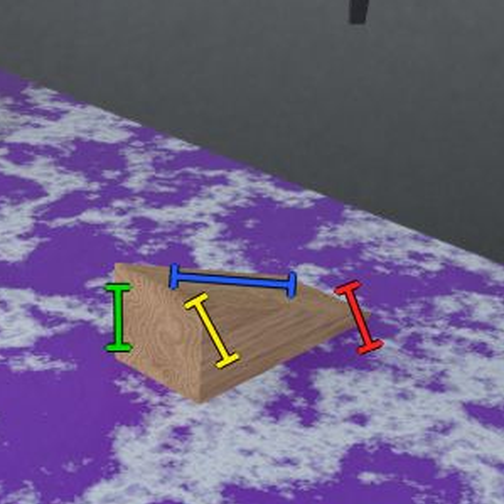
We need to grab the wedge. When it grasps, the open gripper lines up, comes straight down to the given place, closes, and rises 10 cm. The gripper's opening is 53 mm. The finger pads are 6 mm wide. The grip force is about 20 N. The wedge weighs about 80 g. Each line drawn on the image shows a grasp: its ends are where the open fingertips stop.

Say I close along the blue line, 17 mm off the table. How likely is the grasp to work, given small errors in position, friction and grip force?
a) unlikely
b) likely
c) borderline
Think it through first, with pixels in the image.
Open fingertips: [174, 276] and [291, 285]
Way in: clear.
The fingers overlap it by 6 mm from their tips.
They meet a corner or a slope.
That's too steep for friction to hold.
Answer: a
